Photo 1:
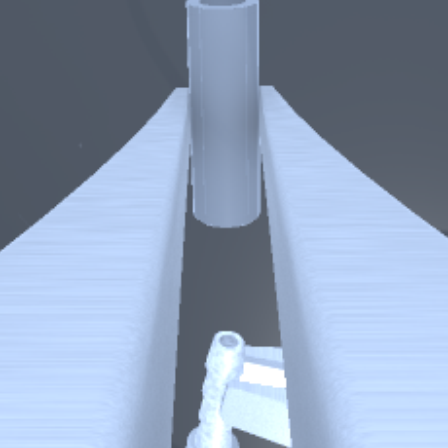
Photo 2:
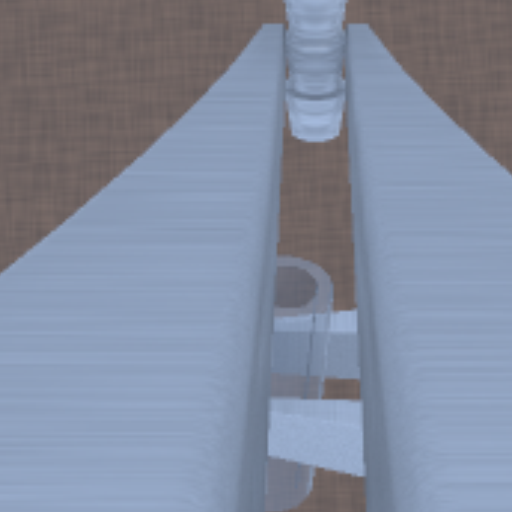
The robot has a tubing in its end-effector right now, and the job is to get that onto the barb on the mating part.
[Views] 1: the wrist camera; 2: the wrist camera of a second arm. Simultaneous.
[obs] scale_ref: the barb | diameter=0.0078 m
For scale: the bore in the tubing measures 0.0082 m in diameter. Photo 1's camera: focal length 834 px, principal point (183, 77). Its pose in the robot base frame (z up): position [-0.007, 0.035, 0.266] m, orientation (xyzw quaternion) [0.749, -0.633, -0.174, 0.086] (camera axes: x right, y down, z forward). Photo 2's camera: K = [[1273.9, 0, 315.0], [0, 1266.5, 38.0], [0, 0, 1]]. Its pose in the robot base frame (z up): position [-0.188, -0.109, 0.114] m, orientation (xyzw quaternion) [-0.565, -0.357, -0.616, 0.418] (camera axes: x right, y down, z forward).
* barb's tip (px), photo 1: (228, 341)
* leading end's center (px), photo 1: (226, 212)
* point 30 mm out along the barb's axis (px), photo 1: (248, 211)
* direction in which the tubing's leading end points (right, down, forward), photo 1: [0.03, 0.95, 0.31]
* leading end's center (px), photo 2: (288, 286)
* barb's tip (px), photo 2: (315, 129)
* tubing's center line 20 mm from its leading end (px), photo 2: (279, 385)
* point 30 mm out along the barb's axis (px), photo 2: (315, 321)
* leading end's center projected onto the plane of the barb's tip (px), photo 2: (286, 115)
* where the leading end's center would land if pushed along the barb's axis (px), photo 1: (210, 326)

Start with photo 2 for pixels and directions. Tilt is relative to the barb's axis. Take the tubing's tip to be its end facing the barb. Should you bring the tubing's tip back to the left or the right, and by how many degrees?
The left, 4°

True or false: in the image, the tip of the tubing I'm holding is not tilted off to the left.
True

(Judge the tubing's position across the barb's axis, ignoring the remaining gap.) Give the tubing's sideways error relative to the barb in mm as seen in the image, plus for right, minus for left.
-3.7 mm

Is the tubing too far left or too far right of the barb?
left

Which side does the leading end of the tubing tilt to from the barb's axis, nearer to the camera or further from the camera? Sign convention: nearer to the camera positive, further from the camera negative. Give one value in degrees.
8

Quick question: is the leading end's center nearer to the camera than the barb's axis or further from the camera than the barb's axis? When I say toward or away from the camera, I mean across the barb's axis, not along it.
further

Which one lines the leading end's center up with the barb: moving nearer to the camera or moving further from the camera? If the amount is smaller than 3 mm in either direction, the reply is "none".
nearer
